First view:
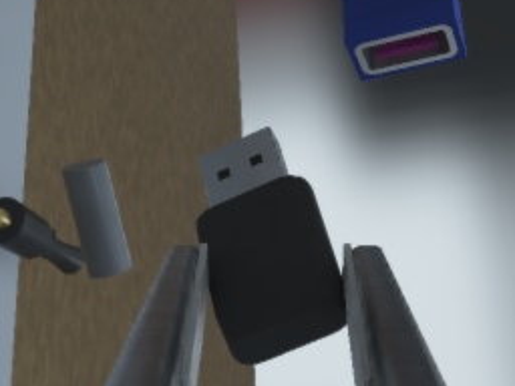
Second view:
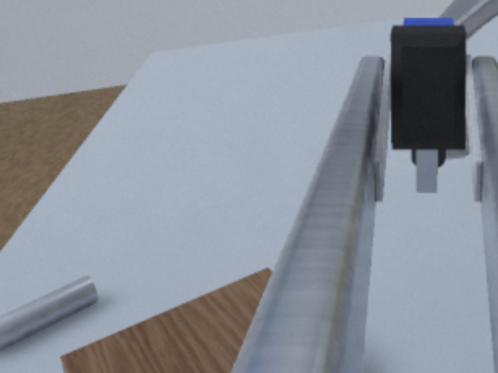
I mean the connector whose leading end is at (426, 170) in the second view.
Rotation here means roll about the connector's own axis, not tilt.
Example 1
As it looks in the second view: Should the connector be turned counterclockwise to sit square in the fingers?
yes

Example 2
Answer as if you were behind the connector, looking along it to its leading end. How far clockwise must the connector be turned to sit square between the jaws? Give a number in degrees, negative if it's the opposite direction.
22

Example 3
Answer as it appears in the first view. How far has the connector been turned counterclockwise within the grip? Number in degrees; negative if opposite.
22

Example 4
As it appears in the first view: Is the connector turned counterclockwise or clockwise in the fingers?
counterclockwise
